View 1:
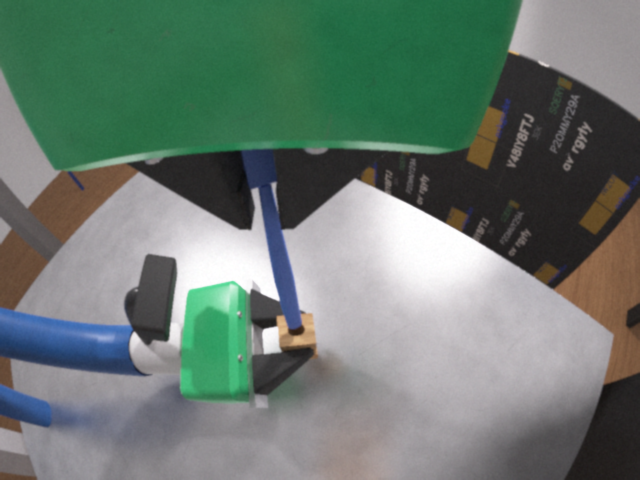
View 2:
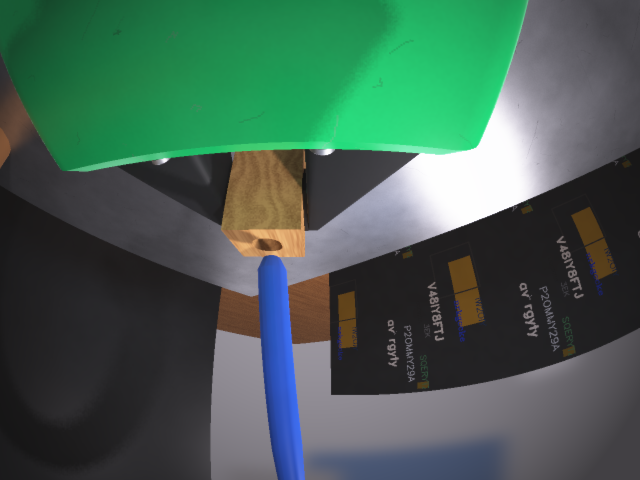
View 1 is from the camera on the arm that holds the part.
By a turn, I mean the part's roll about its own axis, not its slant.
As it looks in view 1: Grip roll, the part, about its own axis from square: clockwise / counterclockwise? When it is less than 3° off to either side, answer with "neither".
counterclockwise

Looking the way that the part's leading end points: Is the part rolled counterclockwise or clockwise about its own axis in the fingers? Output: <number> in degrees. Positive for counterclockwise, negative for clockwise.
24
